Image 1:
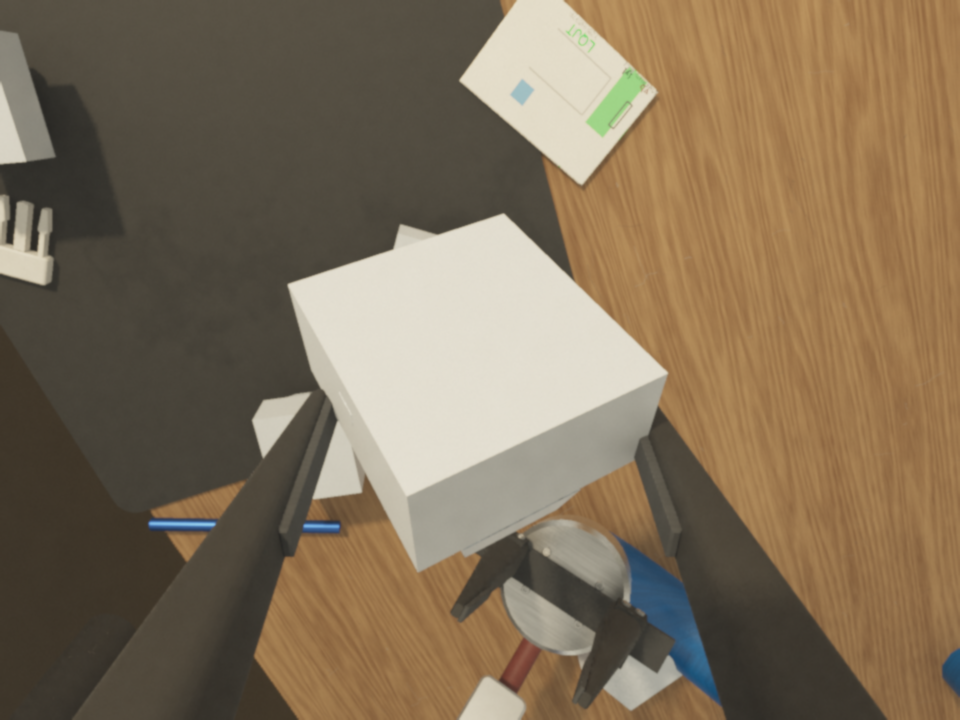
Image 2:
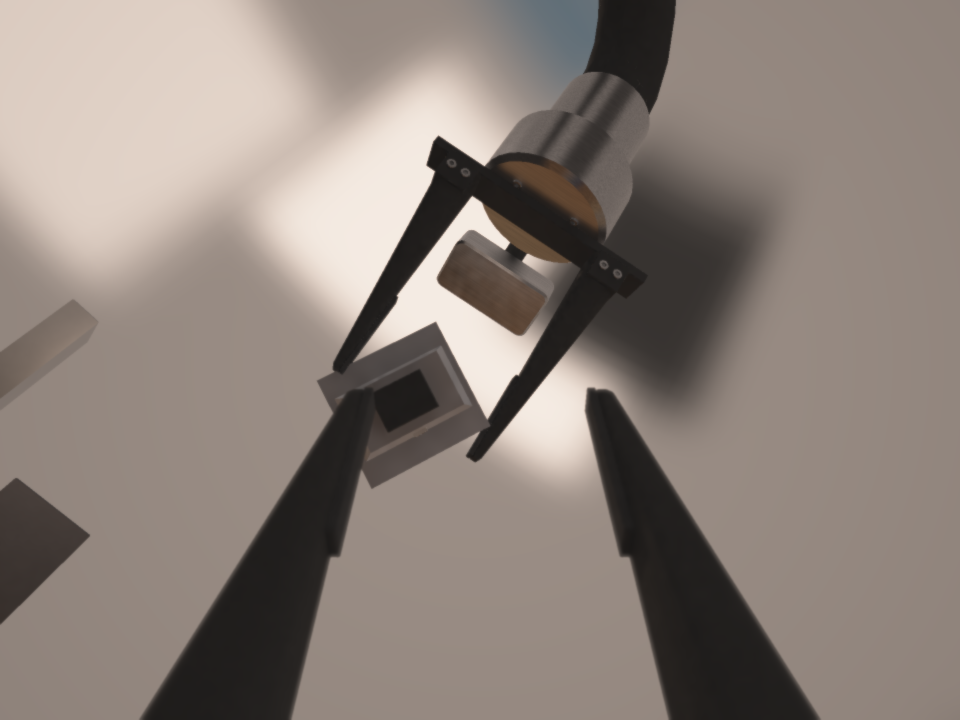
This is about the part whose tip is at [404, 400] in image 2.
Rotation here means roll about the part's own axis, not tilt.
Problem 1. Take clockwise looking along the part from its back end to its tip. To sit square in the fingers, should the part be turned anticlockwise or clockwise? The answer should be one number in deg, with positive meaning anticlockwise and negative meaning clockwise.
-30
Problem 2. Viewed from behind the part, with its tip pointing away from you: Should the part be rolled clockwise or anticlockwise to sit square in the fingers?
clockwise
